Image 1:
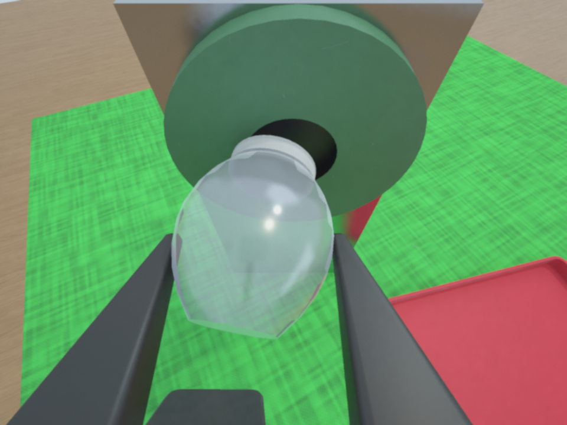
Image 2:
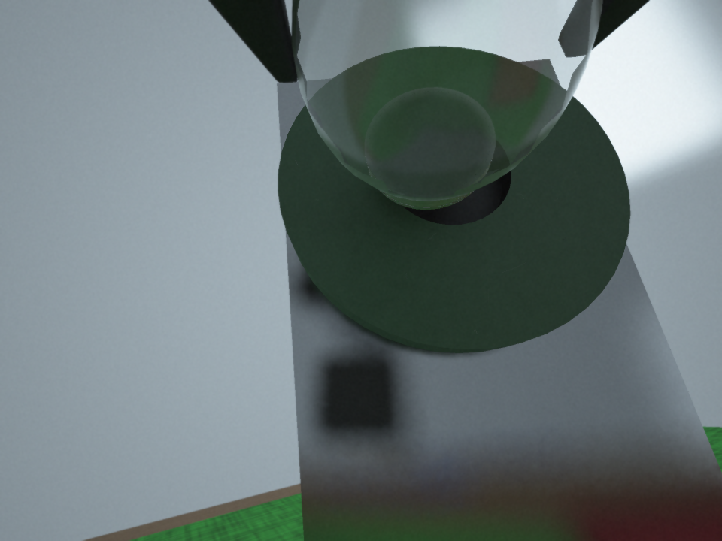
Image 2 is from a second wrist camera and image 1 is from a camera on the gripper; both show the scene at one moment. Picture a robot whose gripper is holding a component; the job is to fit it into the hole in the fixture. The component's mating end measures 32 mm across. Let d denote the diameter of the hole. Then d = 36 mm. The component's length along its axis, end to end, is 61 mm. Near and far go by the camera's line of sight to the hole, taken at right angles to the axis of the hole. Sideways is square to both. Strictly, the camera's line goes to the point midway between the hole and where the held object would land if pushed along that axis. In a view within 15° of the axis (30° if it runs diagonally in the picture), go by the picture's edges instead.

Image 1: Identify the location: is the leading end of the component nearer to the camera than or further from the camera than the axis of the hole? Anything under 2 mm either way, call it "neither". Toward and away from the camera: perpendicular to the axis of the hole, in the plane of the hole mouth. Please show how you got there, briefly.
Image 1: tip at (275, 159), hole at (291, 157)
Image 2: tip at (426, 162), hole at (447, 167)
Let g be the gap along the axis, d the offset away from image 1's camera, and s the offset to the right in image 1
s ≈ -6.1 mm
In image 1 it looks 0.9 mm out along the axis: 0.71 g + 0.71 d + 0.03 s = 0.9
In image 2 it looks -0.6 mm out along the axis: 0.62 g - 0.68 d + 0.39 s = -0.6
Solving: g = 2.2 mm, d = -0.6 mm
Answer: neither
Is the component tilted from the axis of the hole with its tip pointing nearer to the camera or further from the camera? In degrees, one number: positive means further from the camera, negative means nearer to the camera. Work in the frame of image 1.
-3
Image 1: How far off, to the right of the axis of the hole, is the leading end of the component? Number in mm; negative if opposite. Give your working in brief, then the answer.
Tip at (275, 159), hole at (291, 157)
Gap along the axis ≈ 2.2 mm
Pushed straight in, it lands at (275, 155)
Its miss has a component of 15.4 px to the left
Scale that way ≈ 2.54 px/mm
Offset = 15.4 / 2.54 = 6.1 mm
Answer: -6.1
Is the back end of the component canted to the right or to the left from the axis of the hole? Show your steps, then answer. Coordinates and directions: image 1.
Tip at (275, 159)
50 mm back along its center line: (243, 289)
If it were straight, that would be at (272, 289)
The difference has a component of 29.6 px to the left
At about 3.51 px/mm, that's 29.6 / 3.51 = 8.4 mm
Its back end leans asin(8.4 / 50) = 10° that way, so its tip points to the right
Answer: Left
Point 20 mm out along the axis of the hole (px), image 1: (291, 198)
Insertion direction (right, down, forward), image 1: [0.00, -0.83, 0.55]
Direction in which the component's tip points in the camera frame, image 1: [0.17, -0.85, 0.50]
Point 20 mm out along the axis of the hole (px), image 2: (468, 112)
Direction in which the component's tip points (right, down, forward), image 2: [0.16, 0.26, 0.95]
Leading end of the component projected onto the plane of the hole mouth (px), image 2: (425, 167)
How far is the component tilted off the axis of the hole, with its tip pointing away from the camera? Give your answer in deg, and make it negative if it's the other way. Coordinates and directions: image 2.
7
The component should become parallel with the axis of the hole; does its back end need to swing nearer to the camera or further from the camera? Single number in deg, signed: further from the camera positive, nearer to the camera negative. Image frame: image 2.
7
